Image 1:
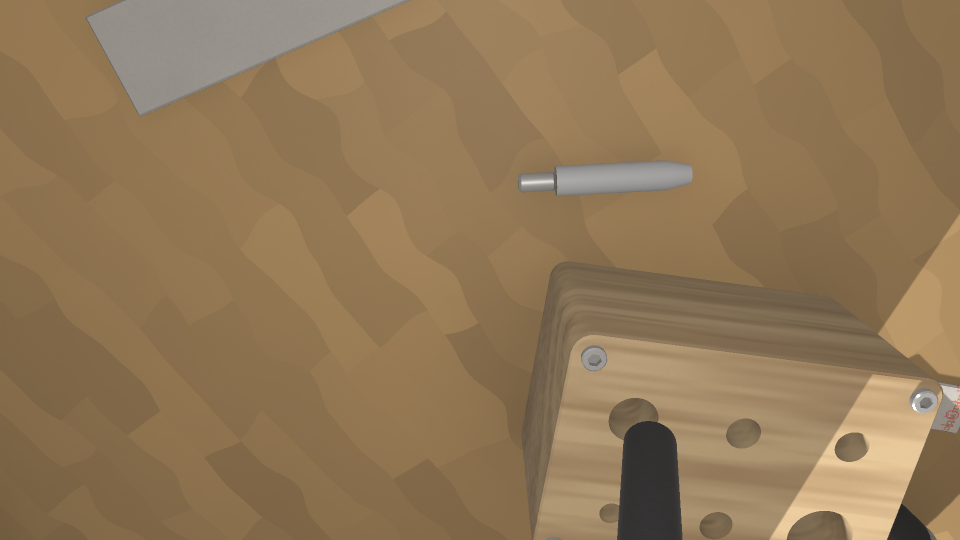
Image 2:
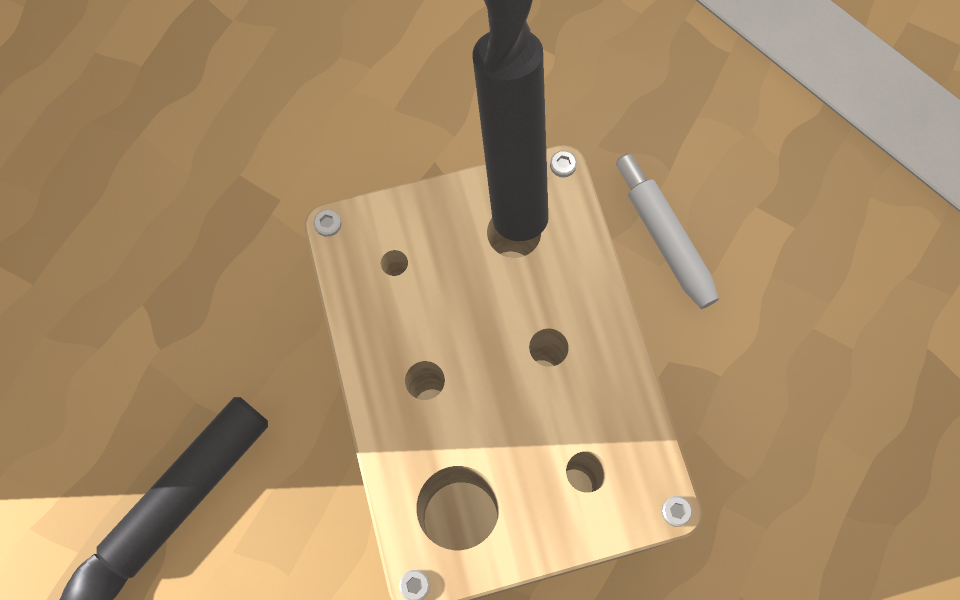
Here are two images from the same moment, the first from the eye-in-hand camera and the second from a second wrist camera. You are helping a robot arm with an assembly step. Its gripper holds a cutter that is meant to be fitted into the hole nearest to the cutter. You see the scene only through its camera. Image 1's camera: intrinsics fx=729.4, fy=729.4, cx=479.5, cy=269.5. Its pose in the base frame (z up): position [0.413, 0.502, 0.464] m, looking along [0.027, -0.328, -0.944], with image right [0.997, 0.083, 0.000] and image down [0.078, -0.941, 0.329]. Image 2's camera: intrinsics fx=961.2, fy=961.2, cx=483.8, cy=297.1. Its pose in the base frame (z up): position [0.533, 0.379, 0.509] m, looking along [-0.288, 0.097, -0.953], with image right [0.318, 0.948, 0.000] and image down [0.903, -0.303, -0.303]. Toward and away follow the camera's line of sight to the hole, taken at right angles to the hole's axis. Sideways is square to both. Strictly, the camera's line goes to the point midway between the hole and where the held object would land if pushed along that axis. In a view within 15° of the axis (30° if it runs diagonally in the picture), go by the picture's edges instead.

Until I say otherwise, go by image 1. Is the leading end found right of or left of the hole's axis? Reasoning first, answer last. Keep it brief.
Leading end at (649, 441), hole at (633, 419)
Gap along the axis ≈ 10.4 mm
Pushed straight in, it lands at (640, 418)
Its miss has a component of 7.2 px right
Scale that way ≈ 4.07 px/mm
Offset = 7.2 / 4.07 = 1.8 mm
Answer: right
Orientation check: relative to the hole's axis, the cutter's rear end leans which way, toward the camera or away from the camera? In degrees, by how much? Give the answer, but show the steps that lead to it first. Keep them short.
Leading end at (649, 441)
30 mm back along its center line: (649, 522)
If it were straight, that would be at (683, 526)
The difference has a component of 11.7 px toward the camera
At about 4.21 px/mm, that's 11.7 / 4.21 = 2.8 mm
Its rear end leans asin(2.8 / 30) = 5° that way, so its leading end points away from the camera
Answer: toward, 5 degrees
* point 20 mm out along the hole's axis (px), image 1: (651, 467)
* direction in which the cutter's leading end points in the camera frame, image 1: [0.22, -0.31, 0.93]
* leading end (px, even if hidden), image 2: (520, 220)
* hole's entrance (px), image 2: (514, 232)
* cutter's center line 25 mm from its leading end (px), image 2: (515, 148)
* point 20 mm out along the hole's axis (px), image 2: (516, 197)
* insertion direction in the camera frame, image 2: [0.00, 0.30, 0.95]
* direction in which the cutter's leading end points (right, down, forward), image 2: [0.08, 0.49, 0.87]
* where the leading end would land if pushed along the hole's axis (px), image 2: (519, 238)
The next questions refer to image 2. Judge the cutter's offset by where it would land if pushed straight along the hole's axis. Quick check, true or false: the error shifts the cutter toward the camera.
True
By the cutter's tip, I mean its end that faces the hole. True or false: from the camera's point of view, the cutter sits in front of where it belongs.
True
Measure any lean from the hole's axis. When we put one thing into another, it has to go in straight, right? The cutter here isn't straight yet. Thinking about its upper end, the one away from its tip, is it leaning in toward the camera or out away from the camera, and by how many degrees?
Out away from the camera, 11 degrees.
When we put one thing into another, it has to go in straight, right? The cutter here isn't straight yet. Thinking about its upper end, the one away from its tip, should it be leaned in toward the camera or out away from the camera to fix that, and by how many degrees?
In toward the camera, 11 degrees.
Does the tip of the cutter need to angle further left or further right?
Further left
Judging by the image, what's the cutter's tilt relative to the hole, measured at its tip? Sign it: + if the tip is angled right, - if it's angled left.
5°
